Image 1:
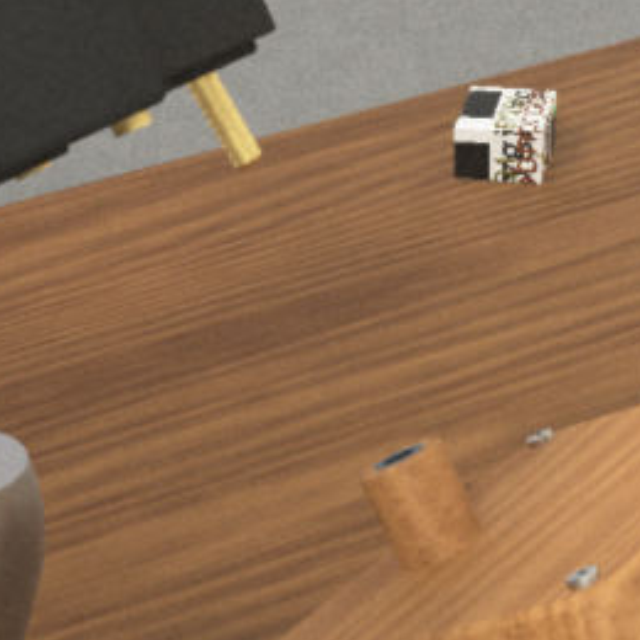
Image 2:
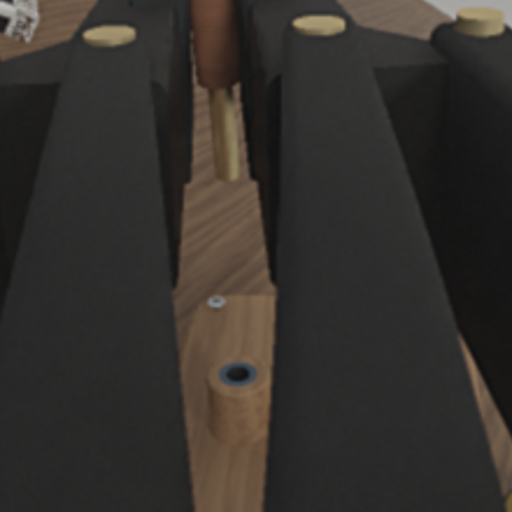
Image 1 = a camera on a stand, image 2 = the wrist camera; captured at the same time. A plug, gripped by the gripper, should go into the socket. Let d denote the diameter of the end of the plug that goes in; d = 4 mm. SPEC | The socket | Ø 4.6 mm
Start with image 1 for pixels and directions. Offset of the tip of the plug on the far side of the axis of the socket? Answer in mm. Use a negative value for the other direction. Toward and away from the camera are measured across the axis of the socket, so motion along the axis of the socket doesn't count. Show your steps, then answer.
Image 1: tip at x=250, y=164, socket at x=398, y=457
Image 2: tip at x=227, y=177, socket at x=238, y=374
Let g be the gap along the axis, d the offset away from image 1's camera, and s the offset to the right in image 1
s ≈ -0.7 mm
In image 1 it looks 42.4 mm out along the axis: 0.98 g + 0.18 d = 42.4
In image 2 it looks -0.5 mm across the axis (right is positive): -0.57 d + 0.82 s = -0.5
Solving: g = 43.3 mm, d = -0.1 mm
=> -0.1
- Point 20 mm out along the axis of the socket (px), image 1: x=333, y=321
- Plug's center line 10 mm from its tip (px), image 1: x=211, y=97
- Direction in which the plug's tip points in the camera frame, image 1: [0.48, 0.85, 0.21]
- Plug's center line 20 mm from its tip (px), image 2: x=218, y=67
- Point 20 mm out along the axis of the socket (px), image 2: x=235, y=290
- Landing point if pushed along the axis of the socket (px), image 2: x=235, y=376
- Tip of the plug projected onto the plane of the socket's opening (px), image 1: x=394, y=459
